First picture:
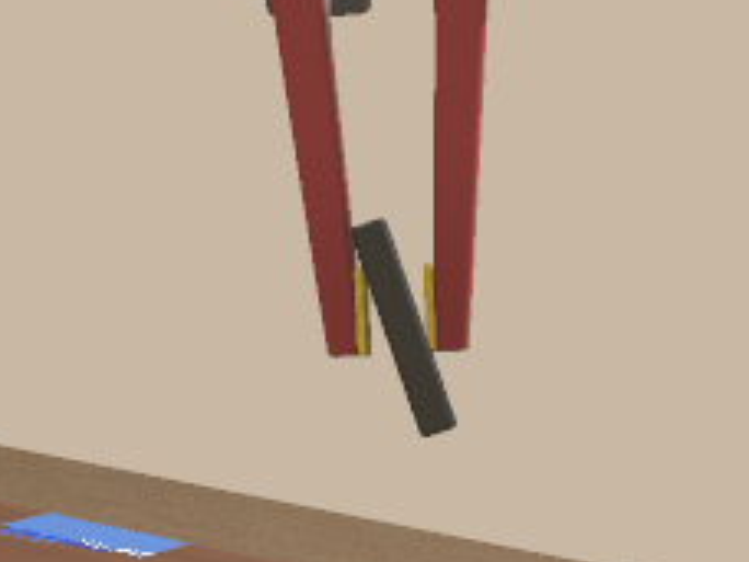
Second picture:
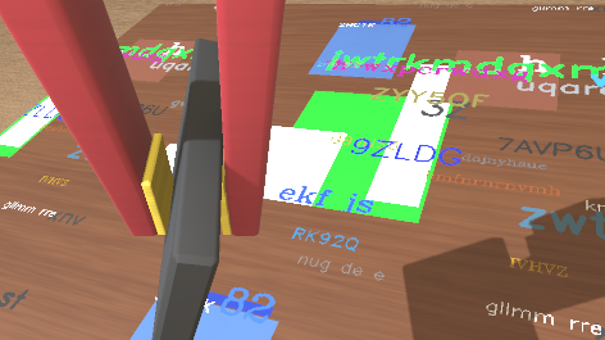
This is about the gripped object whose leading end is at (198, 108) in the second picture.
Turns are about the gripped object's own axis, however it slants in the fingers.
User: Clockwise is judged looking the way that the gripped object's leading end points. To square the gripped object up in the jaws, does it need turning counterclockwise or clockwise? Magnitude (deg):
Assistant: counterclockwise, 16°
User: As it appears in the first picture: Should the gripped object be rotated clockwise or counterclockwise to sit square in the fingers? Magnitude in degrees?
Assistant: clockwise, 16°
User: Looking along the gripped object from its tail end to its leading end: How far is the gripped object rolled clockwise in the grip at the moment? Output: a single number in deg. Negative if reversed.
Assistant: +16
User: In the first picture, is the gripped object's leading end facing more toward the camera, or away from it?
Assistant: toward
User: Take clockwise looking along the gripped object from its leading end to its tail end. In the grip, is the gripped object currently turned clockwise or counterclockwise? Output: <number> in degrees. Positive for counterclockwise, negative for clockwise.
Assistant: +16
